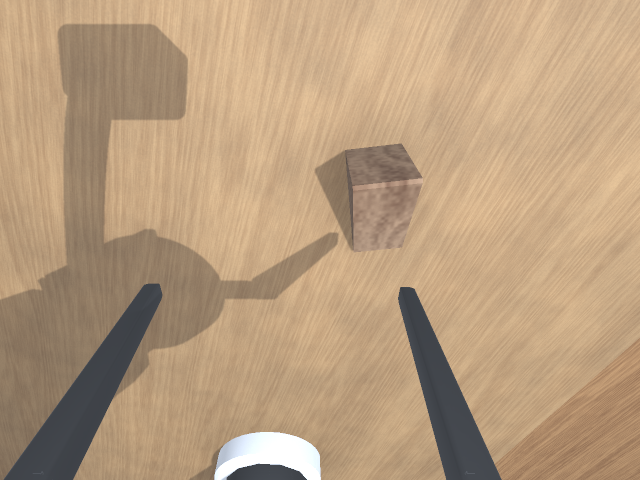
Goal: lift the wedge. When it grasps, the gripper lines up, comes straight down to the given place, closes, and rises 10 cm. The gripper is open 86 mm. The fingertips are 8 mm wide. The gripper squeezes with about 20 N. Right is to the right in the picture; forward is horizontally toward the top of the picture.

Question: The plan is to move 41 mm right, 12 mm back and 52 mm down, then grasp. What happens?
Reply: It slips out as the fingers close.

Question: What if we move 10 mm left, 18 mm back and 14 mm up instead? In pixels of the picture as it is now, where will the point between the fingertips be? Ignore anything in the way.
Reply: (252, 355)

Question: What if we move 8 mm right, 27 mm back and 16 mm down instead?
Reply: (306, 313)
